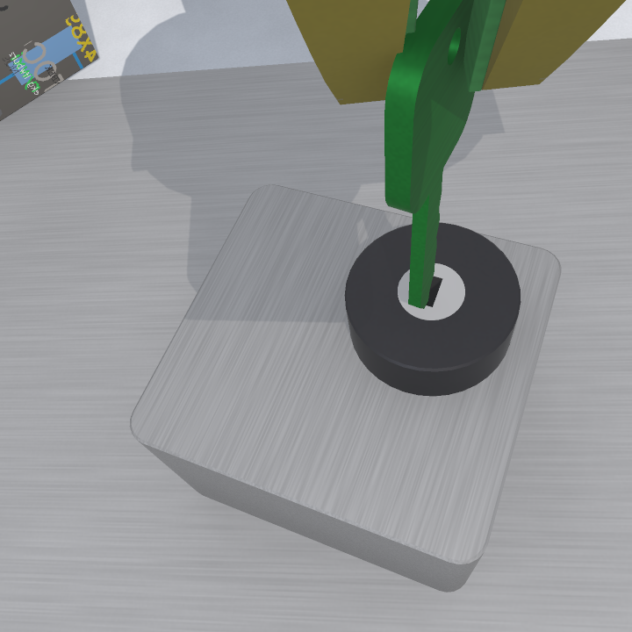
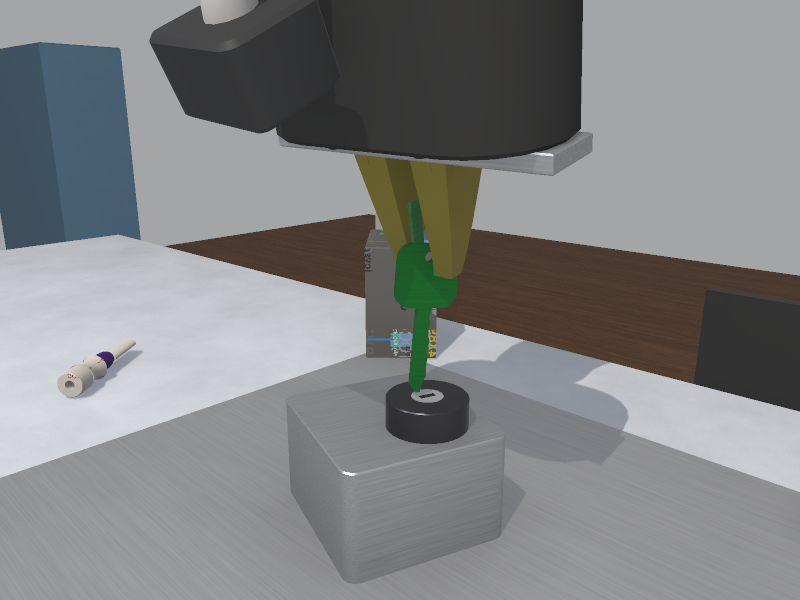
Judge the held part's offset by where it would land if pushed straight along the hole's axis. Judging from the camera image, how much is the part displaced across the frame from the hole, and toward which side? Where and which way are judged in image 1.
1.8 mm toward the left
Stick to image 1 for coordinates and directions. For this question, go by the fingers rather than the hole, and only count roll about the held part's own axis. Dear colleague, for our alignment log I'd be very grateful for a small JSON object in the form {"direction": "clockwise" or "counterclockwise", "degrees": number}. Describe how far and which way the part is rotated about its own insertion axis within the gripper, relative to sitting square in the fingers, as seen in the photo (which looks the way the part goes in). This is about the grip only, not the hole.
{"direction": "clockwise", "degrees": 30}
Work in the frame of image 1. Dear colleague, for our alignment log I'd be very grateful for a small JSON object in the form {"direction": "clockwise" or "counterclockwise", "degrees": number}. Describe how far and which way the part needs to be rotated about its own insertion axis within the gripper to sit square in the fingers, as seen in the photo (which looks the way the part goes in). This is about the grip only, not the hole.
{"direction": "counterclockwise", "degrees": 30}
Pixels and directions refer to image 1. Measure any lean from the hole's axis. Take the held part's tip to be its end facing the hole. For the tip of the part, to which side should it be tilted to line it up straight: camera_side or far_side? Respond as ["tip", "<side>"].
["tip", "far_side"]
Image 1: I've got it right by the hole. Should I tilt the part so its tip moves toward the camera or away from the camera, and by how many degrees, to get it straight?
Tip away from the camera, 5°
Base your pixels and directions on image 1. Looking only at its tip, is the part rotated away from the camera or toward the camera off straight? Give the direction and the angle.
Toward the camera, 5°
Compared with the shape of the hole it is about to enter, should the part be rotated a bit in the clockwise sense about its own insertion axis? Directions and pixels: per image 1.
No
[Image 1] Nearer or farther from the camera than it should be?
nearer
